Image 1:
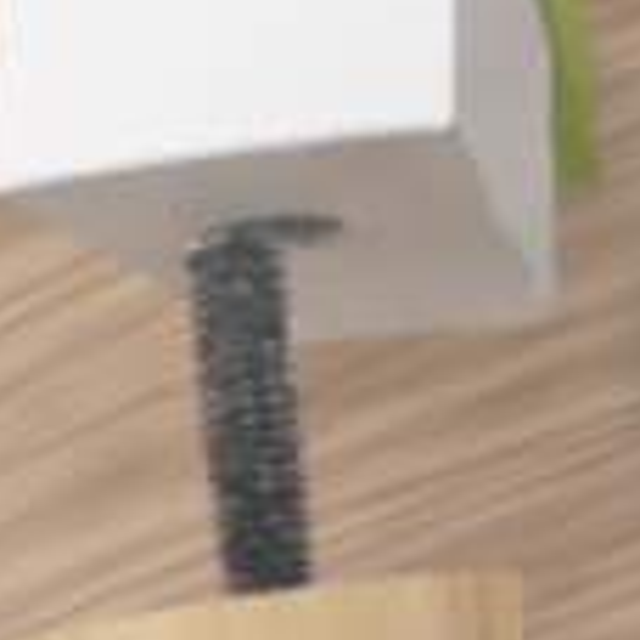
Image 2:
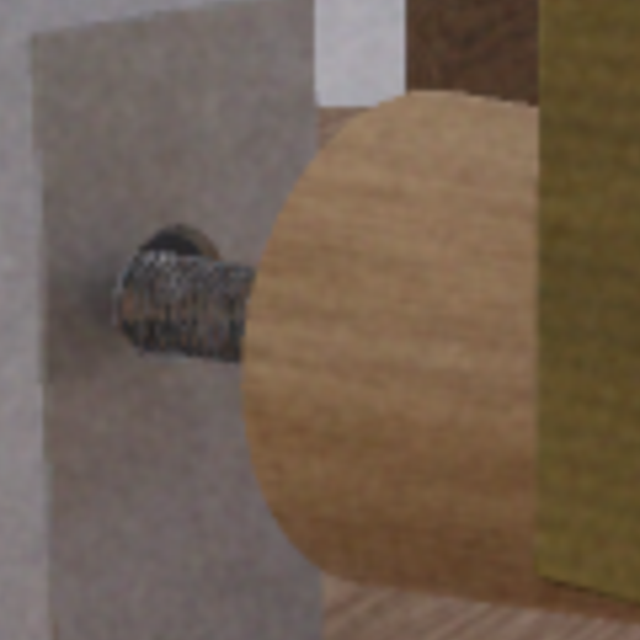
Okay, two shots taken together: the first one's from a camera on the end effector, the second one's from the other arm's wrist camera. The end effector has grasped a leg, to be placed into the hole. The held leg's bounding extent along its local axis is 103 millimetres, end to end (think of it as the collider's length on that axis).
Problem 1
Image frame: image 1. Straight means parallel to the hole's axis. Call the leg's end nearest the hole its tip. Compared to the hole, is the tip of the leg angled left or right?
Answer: Left.

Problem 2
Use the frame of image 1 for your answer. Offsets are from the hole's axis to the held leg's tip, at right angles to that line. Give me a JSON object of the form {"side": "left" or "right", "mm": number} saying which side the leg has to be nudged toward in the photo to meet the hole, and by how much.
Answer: {"side": "right", "mm": 3}

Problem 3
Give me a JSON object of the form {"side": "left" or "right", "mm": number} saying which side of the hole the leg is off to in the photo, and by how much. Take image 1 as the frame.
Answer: {"side": "left", "mm": 3}
